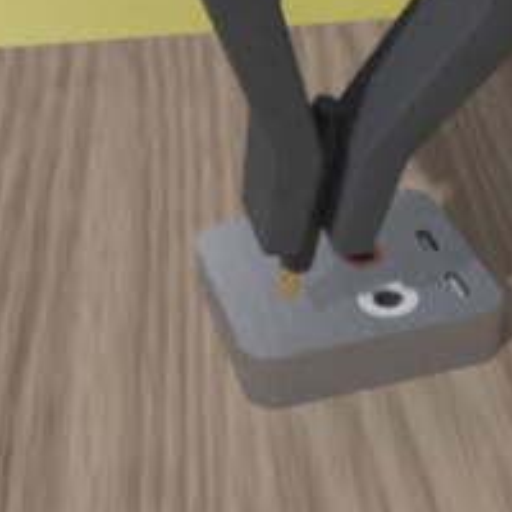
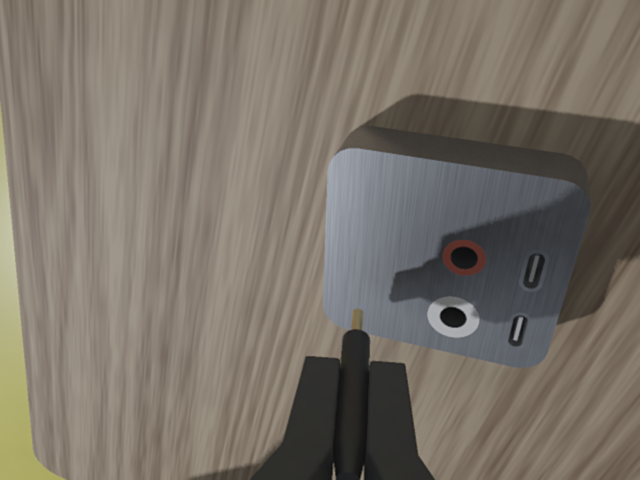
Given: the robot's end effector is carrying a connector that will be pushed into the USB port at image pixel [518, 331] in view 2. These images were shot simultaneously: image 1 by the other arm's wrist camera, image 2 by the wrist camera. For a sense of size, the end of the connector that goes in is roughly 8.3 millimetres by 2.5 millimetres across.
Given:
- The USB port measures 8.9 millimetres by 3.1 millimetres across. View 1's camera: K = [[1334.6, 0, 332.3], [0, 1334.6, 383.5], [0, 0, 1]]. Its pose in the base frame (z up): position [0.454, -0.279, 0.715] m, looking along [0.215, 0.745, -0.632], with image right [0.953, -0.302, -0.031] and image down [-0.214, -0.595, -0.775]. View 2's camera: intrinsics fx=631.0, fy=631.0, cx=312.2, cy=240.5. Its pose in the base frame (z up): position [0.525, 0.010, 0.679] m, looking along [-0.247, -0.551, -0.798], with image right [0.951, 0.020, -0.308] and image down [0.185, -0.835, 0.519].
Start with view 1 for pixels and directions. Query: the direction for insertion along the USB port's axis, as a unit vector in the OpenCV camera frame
[0.03, 0.77, 0.63]

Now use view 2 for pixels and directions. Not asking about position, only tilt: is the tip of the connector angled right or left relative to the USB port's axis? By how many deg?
left, 13°

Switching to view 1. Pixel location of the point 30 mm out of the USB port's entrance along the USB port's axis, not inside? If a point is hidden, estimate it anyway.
(461,147)

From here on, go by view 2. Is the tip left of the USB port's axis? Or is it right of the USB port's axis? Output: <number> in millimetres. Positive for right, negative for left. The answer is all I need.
-34.3

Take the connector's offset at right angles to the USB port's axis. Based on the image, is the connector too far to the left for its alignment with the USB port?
Yes

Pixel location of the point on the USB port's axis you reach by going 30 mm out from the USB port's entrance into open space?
(510,435)

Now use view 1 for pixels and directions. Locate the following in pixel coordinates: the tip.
(285,286)

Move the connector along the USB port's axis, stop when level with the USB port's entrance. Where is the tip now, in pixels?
(287,321)

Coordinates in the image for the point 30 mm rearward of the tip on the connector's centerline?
(317,150)

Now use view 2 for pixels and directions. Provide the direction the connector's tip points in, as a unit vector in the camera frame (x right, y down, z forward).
[0.10, -0.64, 0.76]

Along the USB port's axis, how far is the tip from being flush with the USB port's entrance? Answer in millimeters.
7.9 mm

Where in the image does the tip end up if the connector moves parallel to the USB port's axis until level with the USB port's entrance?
(365,299)

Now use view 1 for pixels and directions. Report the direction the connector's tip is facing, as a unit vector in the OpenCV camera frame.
[-0.21, 0.73, 0.65]

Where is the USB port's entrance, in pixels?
(457,284)

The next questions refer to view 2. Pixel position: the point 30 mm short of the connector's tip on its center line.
(350,438)

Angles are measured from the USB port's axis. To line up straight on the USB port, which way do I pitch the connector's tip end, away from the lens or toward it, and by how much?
Away from the lens, 6°

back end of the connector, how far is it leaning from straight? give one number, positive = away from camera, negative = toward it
+6°

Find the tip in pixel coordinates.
(357,320)
